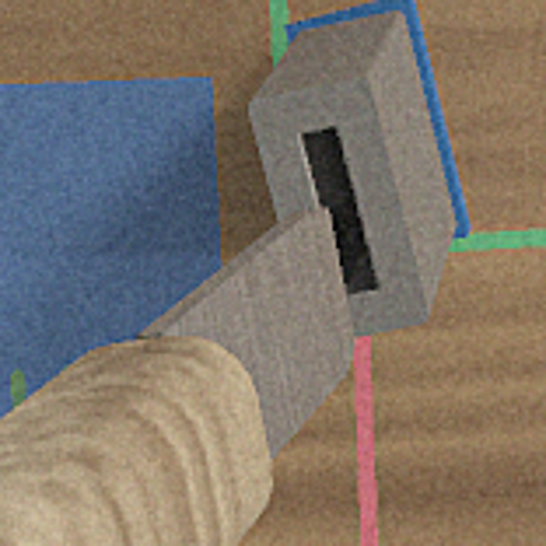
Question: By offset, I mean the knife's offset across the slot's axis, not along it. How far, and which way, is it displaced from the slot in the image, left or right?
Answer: 2.2 mm right

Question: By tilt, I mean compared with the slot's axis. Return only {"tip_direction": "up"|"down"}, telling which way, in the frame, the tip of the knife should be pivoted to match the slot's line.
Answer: {"tip_direction": "up"}

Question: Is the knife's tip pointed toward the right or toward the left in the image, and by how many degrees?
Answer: Toward the right, 5°

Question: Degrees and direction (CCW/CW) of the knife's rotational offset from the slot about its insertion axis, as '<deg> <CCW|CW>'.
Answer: 3 CW

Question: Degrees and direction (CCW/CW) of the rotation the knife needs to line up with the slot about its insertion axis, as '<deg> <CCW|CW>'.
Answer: 3 CCW
